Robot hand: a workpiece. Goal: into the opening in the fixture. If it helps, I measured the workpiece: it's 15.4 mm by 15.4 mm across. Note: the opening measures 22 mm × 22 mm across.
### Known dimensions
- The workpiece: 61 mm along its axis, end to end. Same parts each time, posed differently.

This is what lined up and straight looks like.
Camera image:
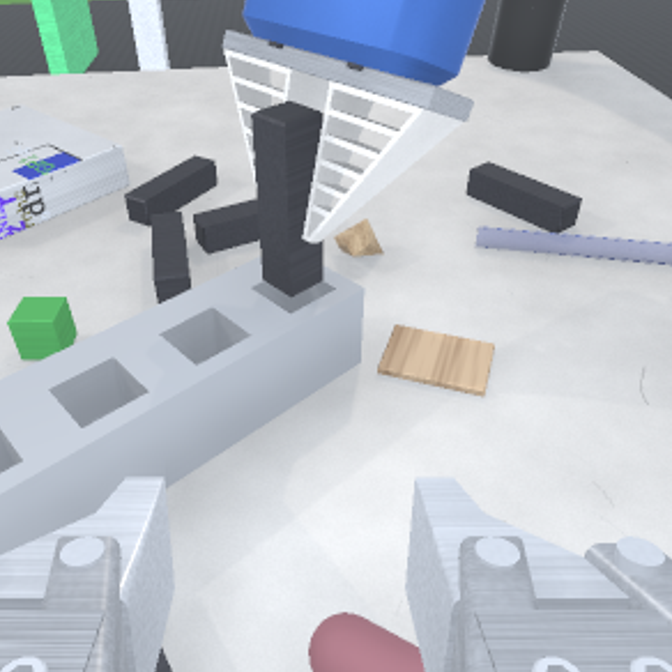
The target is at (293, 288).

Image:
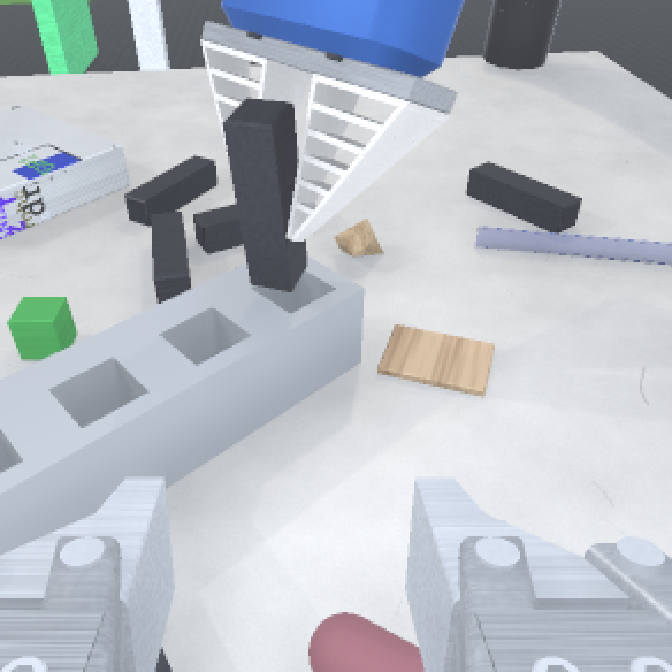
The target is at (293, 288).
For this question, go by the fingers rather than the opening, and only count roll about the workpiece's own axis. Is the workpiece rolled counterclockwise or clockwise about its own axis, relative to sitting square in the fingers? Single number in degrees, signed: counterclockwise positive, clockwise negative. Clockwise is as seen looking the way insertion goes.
25.9
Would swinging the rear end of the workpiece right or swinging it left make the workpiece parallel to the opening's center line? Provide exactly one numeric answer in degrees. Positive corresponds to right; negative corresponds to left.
3.5
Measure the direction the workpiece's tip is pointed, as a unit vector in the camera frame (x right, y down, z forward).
[0.09, 0.69, 0.71]

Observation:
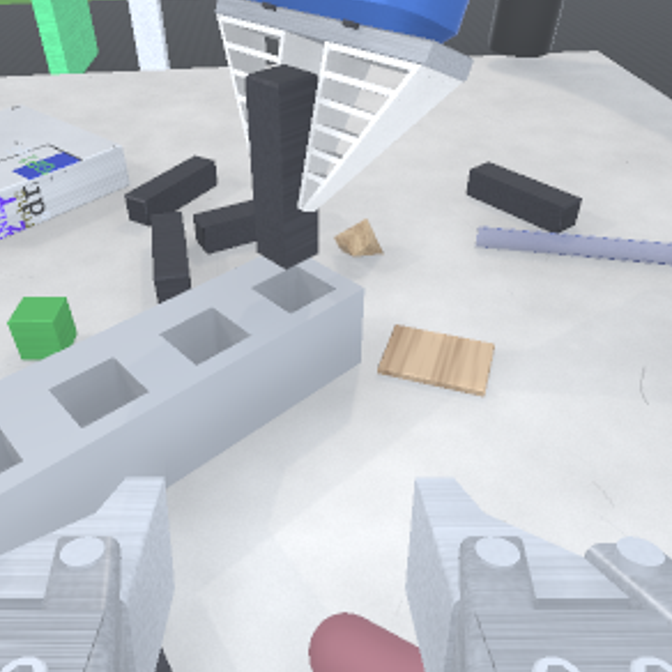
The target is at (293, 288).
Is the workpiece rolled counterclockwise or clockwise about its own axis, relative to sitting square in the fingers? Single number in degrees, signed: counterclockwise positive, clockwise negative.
0.0
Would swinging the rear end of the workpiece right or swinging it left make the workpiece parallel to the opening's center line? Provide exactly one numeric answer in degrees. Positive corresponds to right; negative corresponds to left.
-0.2
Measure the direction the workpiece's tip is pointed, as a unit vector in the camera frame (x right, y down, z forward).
[0.03, 0.77, 0.63]

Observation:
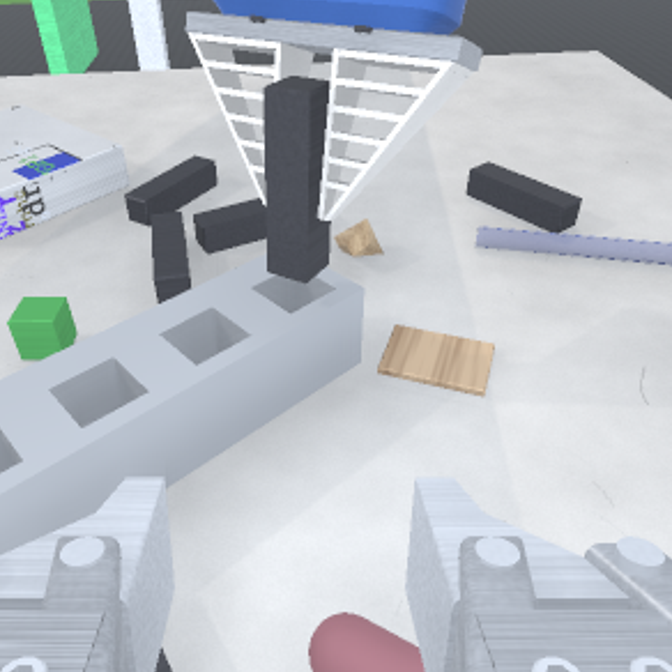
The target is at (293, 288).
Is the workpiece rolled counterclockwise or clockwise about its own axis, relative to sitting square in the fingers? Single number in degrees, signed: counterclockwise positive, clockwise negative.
0.4
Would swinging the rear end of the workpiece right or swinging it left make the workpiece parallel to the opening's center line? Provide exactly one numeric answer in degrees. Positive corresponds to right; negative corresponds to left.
-1.8
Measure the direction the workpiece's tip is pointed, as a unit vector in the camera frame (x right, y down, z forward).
[0.00, 0.81, 0.58]

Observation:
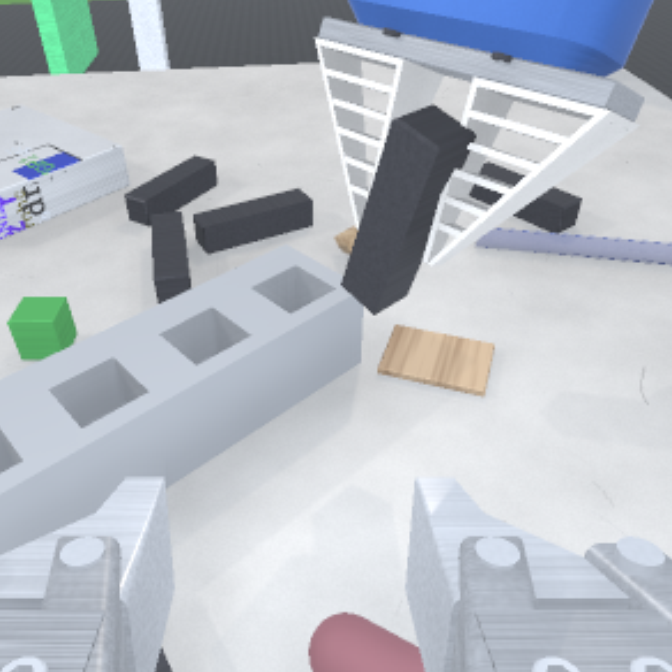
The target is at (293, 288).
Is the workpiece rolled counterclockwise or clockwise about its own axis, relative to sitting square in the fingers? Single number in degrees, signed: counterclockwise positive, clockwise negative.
0.0
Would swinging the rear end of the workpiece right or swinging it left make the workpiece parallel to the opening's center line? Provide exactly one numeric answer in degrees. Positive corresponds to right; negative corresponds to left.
-11.3
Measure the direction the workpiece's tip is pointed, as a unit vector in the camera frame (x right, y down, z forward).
[-0.15, 0.62, 0.77]
